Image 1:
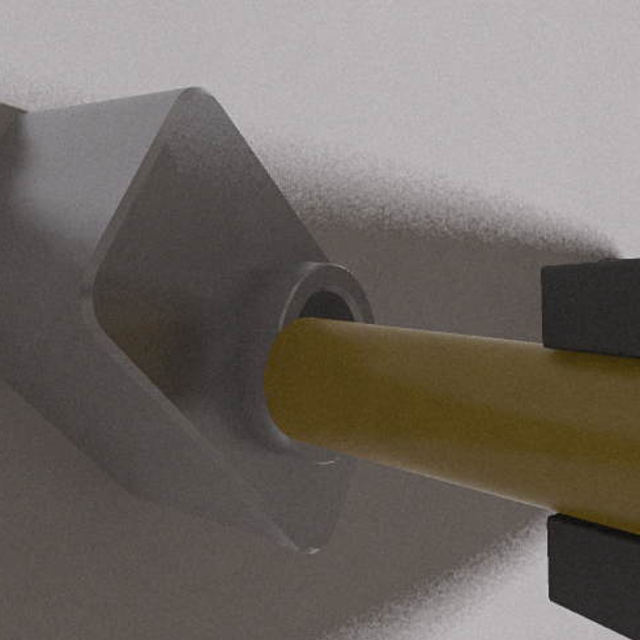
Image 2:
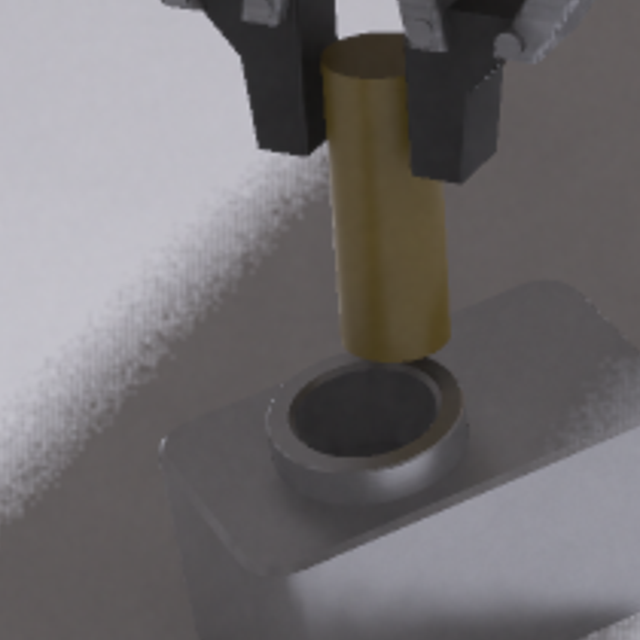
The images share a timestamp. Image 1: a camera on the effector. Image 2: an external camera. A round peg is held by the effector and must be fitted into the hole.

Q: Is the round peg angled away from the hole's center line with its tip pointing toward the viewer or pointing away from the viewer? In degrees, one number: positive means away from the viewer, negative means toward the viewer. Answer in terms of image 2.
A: -8

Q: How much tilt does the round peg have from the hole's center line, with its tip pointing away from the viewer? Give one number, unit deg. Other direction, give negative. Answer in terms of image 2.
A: -8

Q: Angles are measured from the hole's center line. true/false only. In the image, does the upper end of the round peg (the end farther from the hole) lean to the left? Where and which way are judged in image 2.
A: false

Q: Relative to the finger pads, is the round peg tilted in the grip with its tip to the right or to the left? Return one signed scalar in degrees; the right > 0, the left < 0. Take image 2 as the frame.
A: 0

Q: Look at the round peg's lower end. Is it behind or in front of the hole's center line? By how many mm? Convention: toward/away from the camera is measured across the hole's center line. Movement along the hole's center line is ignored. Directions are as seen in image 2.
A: behind, 12.9 mm

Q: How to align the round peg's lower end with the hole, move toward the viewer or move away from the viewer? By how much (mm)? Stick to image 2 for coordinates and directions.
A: toward, 12.9 mm
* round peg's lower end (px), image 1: (306, 378)
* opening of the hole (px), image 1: (331, 362)
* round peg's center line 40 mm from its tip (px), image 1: (609, 436)
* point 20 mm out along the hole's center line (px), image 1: (460, 379)
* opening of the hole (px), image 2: (364, 408)
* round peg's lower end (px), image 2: (395, 335)
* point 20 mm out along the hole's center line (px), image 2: (348, 311)
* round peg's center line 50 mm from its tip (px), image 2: (379, 61)
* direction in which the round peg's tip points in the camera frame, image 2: [0.03, 0.86, 0.51]
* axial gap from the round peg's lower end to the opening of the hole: 4.1 mm
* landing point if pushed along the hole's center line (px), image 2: (399, 355)
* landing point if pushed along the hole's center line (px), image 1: (282, 374)
